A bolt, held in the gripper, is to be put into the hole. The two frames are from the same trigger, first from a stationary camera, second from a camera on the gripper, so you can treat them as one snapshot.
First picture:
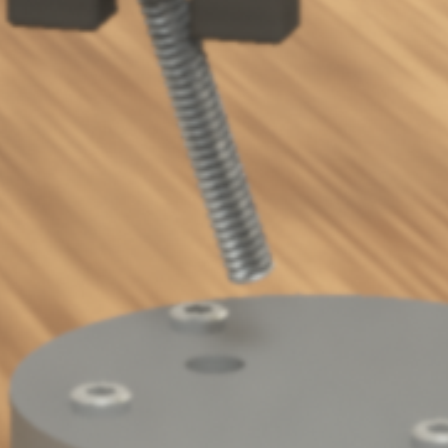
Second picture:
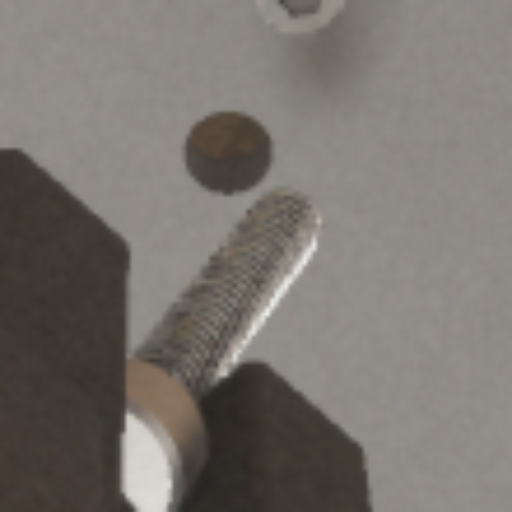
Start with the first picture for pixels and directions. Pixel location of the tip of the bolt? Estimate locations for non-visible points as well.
(251, 273)
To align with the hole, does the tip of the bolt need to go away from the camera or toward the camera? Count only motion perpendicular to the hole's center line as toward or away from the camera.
Toward
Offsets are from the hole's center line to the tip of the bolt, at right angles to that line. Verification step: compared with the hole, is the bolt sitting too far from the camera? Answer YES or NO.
YES
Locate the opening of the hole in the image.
(214, 364)
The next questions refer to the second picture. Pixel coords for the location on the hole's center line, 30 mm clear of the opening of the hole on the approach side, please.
(238, 353)
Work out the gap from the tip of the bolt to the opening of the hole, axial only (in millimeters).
9 mm
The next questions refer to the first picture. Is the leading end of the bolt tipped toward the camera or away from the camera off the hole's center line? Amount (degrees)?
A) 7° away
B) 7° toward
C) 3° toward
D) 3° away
A
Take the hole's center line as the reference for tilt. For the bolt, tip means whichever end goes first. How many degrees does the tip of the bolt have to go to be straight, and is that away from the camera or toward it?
7°, toward the camera
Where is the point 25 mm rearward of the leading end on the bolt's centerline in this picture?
(177, 44)
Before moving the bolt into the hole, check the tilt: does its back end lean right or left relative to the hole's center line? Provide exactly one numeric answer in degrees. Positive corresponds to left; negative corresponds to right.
17
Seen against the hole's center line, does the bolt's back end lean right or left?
Left
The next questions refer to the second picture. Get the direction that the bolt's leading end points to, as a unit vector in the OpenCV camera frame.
[0.30, -0.36, 0.88]
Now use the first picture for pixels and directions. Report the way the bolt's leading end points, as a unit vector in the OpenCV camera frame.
[0.28, 0.86, 0.42]
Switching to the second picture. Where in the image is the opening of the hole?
(228, 153)
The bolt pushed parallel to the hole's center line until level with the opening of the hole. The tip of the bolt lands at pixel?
(281, 168)
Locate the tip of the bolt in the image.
(286, 222)
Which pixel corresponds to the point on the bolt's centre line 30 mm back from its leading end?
(140, 413)
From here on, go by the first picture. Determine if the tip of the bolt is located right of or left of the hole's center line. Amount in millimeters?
Right, 4 mm
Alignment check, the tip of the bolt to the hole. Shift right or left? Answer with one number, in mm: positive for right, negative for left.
-4
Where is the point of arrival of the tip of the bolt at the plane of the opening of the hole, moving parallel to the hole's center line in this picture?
(251, 362)
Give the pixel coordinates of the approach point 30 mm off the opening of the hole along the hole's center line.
(214, 68)
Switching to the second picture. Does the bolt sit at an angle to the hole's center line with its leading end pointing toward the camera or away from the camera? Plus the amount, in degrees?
Away, 4°
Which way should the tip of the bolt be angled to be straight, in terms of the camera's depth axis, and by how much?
Toward the camera, 4°
